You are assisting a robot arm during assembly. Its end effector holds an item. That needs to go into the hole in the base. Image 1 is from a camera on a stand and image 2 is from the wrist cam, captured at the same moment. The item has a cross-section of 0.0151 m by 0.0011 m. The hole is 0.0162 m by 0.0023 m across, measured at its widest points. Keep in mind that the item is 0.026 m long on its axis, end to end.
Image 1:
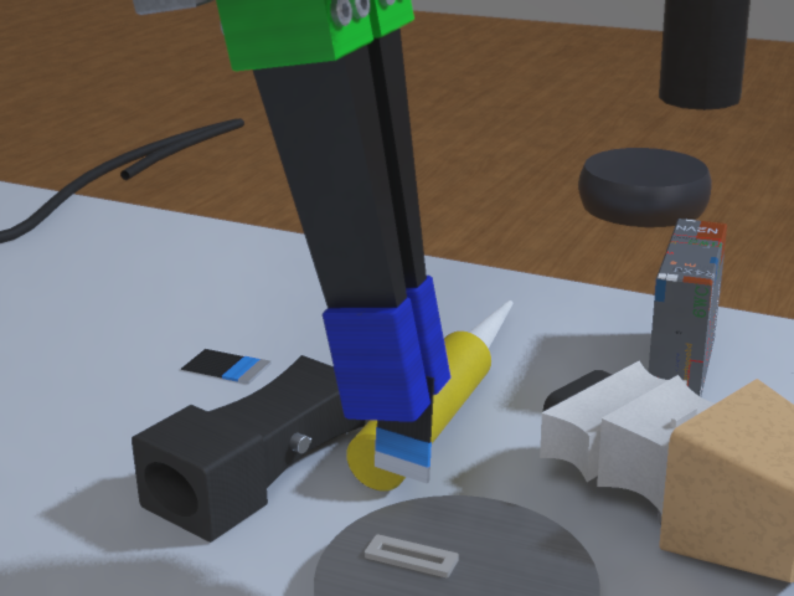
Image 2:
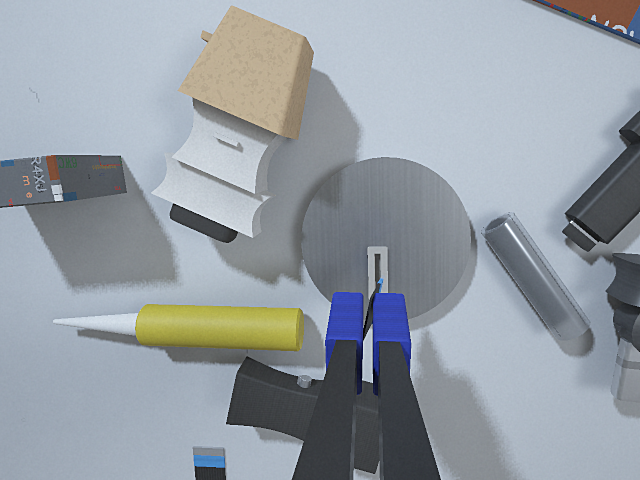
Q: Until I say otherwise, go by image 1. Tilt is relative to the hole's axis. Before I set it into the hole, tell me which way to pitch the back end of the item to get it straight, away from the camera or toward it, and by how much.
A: Toward the camera by 9°

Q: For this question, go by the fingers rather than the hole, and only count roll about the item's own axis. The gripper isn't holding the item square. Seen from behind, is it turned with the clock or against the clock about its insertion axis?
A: It's turned with the clock.

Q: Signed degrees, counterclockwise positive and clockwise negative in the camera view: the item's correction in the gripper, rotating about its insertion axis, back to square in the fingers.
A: 11°

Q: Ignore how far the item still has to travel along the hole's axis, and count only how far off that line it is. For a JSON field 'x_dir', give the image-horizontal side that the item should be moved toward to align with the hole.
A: right

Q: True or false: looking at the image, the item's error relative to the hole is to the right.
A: False

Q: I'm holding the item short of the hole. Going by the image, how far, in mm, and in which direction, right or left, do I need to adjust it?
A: 2.1 mm, right

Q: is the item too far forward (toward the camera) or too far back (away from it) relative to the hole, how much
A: too far back, 0.8 mm

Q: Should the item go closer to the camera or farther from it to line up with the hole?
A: Closer

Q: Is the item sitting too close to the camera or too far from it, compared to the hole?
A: Too far

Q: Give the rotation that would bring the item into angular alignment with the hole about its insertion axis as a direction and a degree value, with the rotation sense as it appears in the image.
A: anticlockwise 13 deg

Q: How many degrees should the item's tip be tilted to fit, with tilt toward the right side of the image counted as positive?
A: 3°

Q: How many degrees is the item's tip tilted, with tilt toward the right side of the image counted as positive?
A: -3°

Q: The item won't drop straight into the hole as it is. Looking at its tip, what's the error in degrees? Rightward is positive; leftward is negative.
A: -3°
